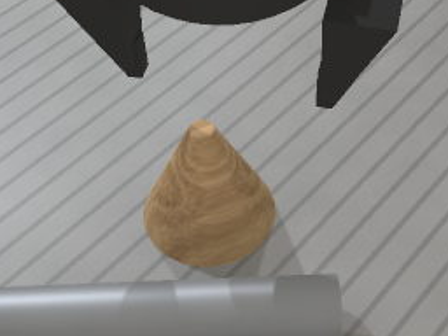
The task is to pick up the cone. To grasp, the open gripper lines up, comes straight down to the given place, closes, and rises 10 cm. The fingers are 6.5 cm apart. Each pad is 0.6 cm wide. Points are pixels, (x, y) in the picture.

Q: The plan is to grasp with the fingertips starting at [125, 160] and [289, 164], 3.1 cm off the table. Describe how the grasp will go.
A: It's held firmly, and lifts cleanly.
